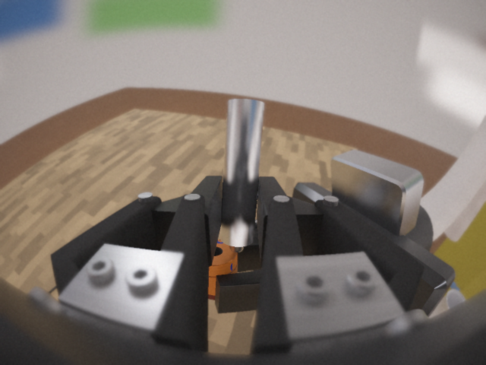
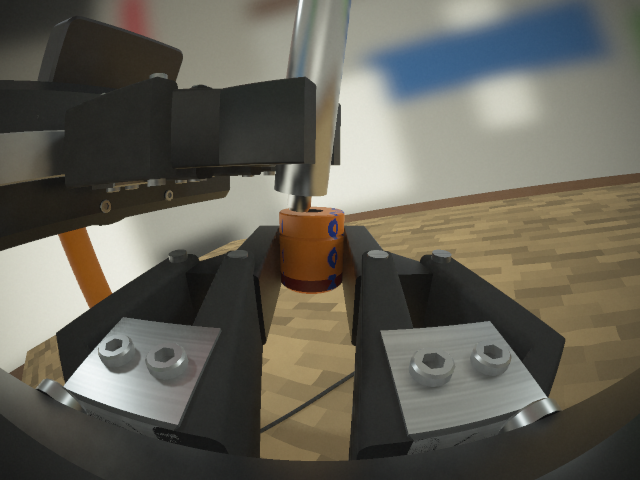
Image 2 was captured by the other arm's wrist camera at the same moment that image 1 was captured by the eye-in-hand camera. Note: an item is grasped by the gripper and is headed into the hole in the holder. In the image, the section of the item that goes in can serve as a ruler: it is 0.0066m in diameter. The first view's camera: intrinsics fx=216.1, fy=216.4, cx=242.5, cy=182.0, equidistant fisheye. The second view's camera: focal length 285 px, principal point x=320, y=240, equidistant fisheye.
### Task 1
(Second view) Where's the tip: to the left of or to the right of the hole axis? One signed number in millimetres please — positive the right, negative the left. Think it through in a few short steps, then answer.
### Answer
Tip at x=298, y=209, hole at x=311, y=210
Gap along the axis ≈ 1.6 mm
Pushed straight in, it lands at x=298, y=215
Its miss has a component of 13.1 px to the left
Scale that way ≈ 3.38 px/mm
Offset = 13.1 / 3.38 = 3.9 mm
=> -3.9
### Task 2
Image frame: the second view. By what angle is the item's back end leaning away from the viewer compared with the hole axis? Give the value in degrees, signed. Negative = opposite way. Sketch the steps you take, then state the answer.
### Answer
If it were straight, the item would be seen about 82° from end-on
It's seen about 76° from end-on
Its back end leans 82 - 76 = 6° toward the viewer, so its tip points away from the viewer
=> -6
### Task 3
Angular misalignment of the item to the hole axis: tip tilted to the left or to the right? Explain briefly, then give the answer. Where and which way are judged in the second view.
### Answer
Tip at x=298, y=209
50 mm back along its center line: x=319, y=33
If it were straight, that would be at x=300, y=39
The difference has a component of 19.1 px to the right
At about 3.62 px/mm, that's 19.1 / 3.62 = 5.3 mm
Its back end leans asin(5.3 / 50) = 6° that way, so its tip points to the left
=> Left
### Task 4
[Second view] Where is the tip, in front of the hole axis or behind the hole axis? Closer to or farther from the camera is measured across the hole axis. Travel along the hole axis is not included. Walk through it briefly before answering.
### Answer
The second view: tip at x=298, y=209, hole at x=311, y=210
The first view: tip at x=236, y=249, hole at x=214, y=251
Let g be the gap along the axis, d the offset away from the second view's camera, and s the offset to the right in the second view
s ≈ -3.9 mm
In the second view it looks 0.3 mm out along the axis: 0.99 g + 0.14 d = 0.3
In the first view it looks 9.6 mm across the axis (right is positive): -0.98 d - 0.21 s = 9.6
Solving: g = 1.6 mm, d = -9.0 mm
=> In front
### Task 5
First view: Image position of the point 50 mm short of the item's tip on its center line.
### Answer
x=243, y=135
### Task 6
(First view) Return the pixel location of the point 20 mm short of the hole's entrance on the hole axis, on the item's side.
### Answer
x=212, y=212
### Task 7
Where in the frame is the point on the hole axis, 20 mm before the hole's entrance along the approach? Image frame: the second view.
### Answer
x=312, y=146
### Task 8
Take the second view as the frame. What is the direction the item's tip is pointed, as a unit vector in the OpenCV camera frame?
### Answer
[-0.12, 0.94, 0.33]
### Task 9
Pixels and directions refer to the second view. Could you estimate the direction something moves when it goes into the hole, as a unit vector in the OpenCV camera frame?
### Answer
[-0.01, 0.97, 0.24]
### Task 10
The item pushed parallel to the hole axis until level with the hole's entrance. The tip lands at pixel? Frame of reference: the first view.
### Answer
x=236, y=252
